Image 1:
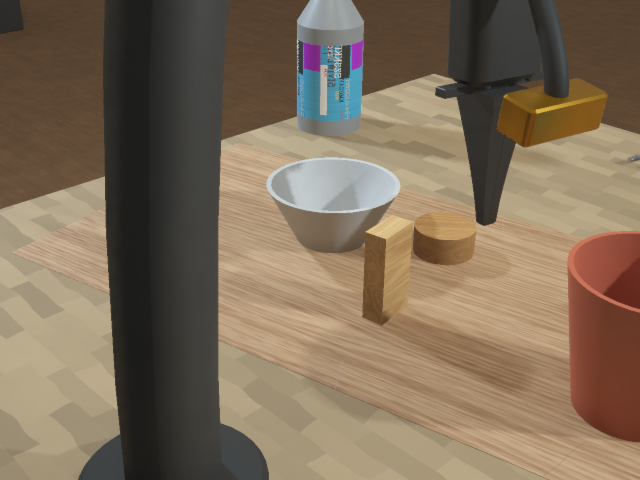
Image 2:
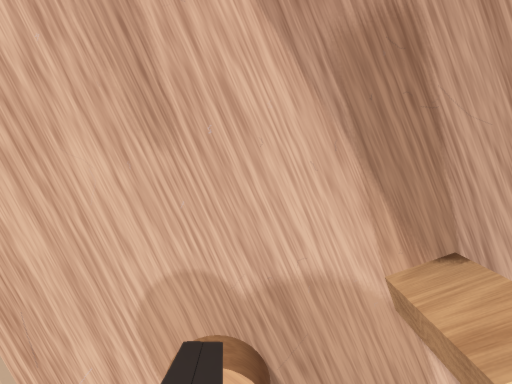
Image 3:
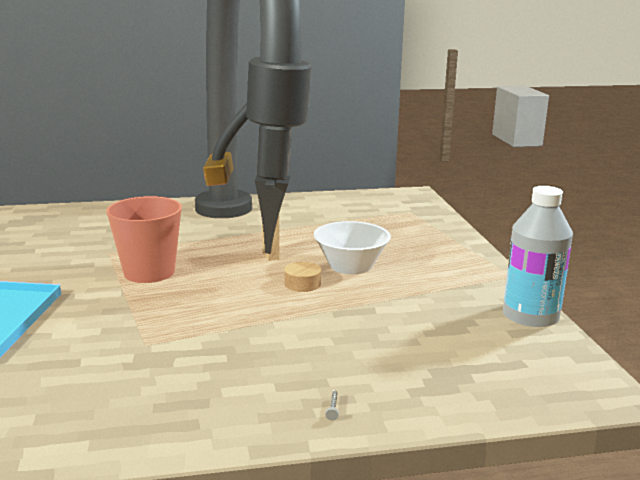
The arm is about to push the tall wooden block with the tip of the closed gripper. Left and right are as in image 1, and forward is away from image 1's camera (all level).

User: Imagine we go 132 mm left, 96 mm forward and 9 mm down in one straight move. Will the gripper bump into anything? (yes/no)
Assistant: yes
